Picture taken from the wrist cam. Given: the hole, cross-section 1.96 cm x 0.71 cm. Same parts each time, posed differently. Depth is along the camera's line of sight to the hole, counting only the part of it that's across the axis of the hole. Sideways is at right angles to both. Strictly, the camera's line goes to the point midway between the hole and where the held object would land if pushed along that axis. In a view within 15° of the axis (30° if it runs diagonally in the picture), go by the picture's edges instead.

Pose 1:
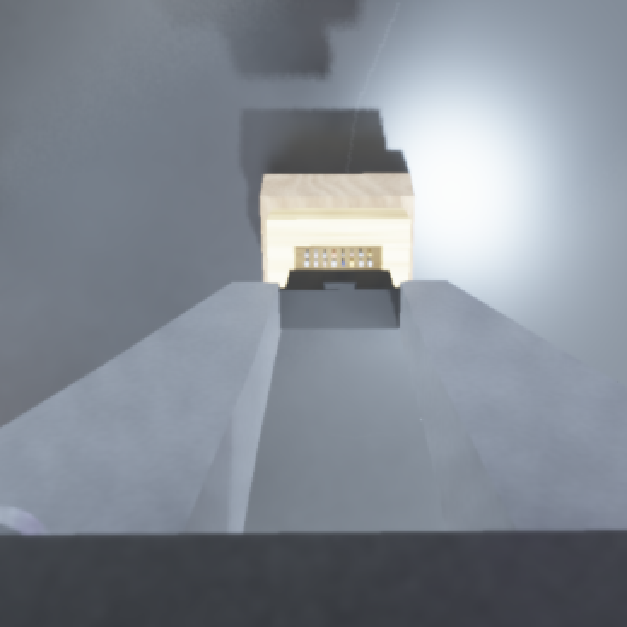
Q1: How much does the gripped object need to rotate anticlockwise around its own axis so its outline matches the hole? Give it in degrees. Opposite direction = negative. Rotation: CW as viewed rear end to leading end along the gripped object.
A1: 0

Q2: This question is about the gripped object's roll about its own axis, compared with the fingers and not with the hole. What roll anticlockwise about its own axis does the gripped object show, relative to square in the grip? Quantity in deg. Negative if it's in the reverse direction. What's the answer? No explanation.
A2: 0

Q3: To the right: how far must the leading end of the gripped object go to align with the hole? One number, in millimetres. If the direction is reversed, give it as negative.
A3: 0

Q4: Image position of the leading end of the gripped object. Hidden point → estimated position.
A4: (339, 284)

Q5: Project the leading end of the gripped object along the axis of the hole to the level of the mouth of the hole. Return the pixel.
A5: (338, 261)

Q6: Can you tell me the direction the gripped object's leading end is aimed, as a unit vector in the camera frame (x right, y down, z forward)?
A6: [-0.01, -0.34, 0.94]

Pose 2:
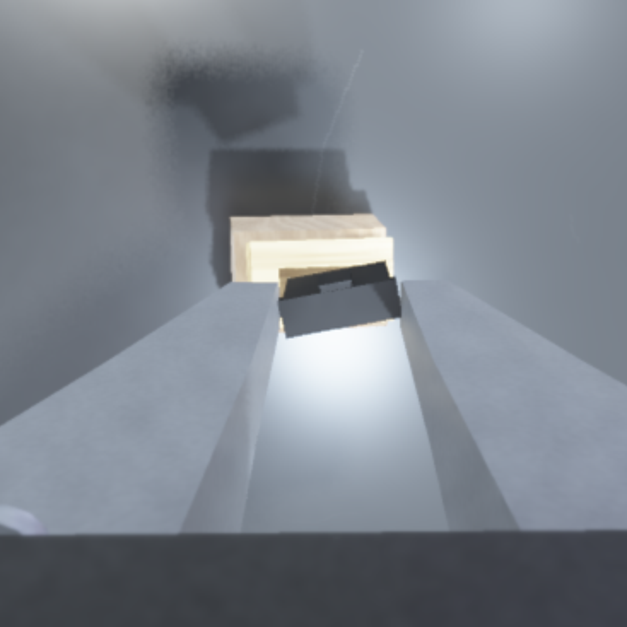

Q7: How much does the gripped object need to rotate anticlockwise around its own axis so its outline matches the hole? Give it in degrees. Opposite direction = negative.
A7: -11

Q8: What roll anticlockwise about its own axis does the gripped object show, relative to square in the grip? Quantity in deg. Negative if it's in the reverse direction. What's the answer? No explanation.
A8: +11

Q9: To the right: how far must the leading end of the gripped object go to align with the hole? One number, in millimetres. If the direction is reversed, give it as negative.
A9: 0

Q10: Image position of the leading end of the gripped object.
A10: (339, 284)

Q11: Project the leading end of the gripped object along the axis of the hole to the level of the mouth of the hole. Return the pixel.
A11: (324, 281)

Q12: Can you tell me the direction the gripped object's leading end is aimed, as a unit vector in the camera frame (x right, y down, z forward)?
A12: [-0.01, -0.34, 0.94]

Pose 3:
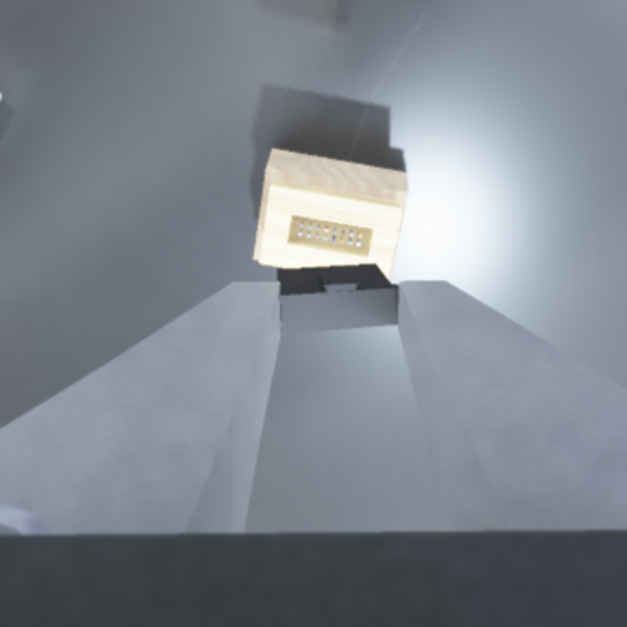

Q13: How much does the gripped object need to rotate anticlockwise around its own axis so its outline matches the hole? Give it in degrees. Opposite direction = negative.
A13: -10

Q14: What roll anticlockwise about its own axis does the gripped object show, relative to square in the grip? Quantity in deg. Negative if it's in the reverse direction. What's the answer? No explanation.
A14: -1

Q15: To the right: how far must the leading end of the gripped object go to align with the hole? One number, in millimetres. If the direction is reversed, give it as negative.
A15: +1

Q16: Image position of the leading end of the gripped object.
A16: (327, 280)

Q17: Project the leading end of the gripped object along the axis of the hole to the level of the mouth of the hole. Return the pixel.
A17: (327, 248)

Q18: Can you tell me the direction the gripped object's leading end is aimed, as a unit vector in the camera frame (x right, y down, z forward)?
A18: [-0.18, -0.41, 0.89]

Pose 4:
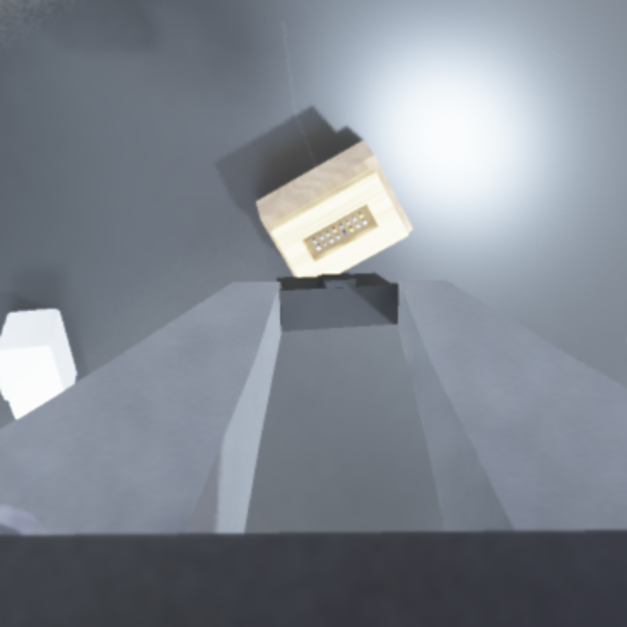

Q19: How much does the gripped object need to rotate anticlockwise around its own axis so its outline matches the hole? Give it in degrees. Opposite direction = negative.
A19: +28

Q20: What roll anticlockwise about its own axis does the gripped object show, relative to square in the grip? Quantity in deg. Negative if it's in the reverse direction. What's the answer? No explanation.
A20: +1

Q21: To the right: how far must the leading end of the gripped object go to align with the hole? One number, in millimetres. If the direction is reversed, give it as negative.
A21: +5

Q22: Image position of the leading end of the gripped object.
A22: (327, 291)

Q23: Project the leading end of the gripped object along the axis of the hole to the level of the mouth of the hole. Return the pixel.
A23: (320, 242)

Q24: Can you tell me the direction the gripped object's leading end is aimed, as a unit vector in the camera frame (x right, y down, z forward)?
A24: [-0.19, -0.23, 0.96]

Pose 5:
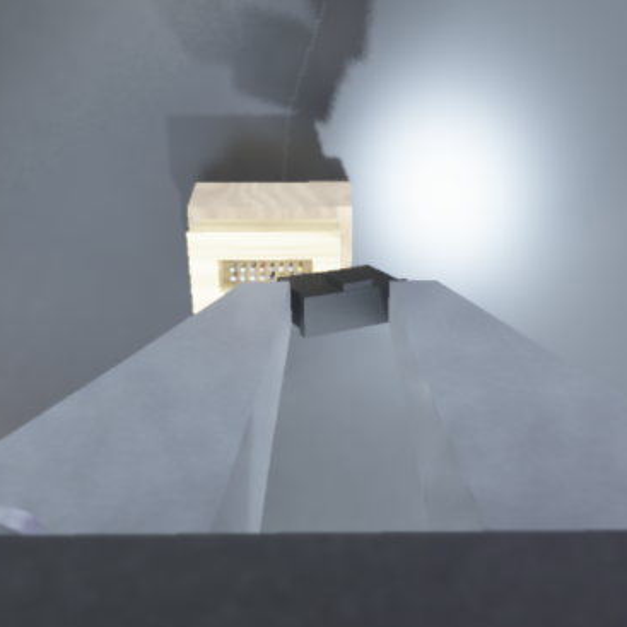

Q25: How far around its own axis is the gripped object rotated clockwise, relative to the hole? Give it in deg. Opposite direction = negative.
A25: 0

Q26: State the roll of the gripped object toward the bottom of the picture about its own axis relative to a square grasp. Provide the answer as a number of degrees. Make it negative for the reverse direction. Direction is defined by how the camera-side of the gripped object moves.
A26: 0

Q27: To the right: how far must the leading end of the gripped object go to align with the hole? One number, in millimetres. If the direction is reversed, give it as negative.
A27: -12

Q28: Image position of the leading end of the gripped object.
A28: (323, 286)

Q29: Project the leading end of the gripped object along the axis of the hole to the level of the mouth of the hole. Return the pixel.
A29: (324, 271)

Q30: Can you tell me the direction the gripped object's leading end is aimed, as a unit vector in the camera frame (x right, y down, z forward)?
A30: [-0.45, -0.30, 0.84]

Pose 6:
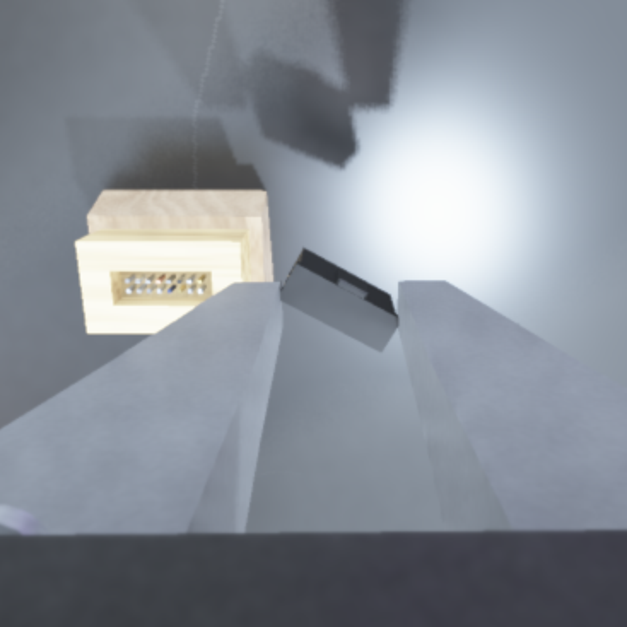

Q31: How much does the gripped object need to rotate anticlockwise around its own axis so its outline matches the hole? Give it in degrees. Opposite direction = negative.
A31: +29

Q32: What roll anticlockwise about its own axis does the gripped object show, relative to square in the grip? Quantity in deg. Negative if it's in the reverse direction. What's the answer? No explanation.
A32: -30

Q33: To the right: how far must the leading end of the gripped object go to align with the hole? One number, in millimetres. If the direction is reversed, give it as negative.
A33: -30

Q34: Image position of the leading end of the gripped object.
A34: (339, 284)

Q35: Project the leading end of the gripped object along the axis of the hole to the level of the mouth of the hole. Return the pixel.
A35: (339, 284)

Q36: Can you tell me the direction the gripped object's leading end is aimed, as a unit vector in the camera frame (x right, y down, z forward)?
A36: [-0.01, -0.34, 0.94]
